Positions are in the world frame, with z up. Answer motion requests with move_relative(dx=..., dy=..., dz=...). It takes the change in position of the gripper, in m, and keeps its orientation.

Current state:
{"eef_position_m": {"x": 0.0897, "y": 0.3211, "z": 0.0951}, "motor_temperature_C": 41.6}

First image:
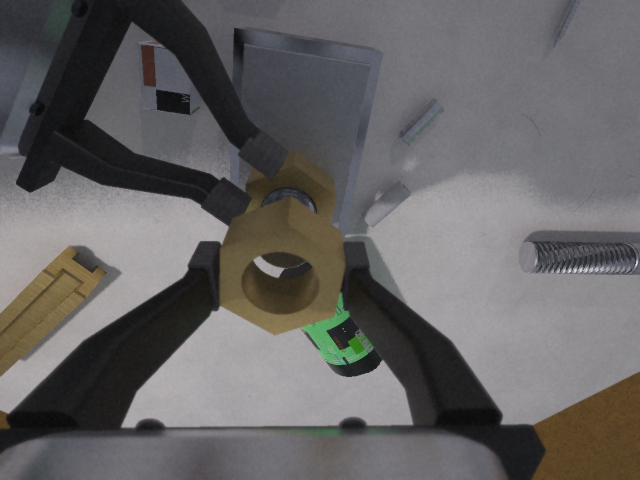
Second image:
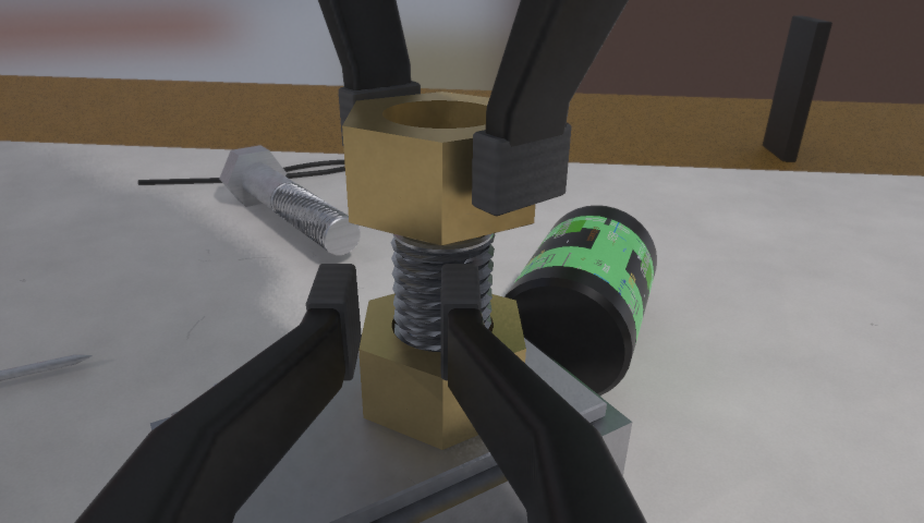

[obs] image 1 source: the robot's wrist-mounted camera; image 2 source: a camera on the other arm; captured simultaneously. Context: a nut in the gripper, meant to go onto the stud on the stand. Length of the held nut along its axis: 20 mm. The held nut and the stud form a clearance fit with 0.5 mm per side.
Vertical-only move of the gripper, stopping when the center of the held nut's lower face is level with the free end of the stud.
move_relative(dx=0.0000, dy=0.0000, dz=-0.0050)

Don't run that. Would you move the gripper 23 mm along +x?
move_relative(dx=0.0230, dy=0.0000, dz=0.0000)
